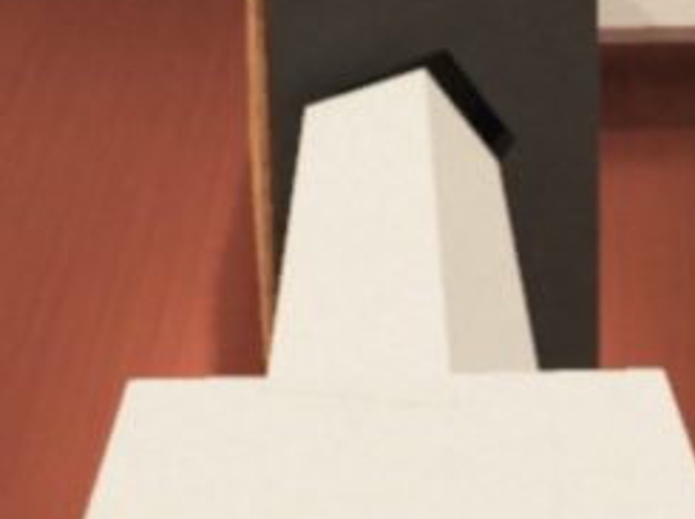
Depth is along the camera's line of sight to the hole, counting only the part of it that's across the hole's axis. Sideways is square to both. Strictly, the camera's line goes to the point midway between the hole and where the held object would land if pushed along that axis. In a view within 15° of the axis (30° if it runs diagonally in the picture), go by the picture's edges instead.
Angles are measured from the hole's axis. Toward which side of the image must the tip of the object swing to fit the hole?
Left
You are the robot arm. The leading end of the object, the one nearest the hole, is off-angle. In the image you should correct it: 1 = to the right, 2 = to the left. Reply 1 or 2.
2
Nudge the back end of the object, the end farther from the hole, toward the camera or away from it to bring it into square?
Toward the camera
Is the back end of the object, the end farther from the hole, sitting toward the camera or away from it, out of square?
Away from it
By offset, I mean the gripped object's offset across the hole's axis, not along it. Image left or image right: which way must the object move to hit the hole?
Image right
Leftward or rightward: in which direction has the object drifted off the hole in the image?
Leftward
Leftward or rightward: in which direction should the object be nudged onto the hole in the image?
Rightward
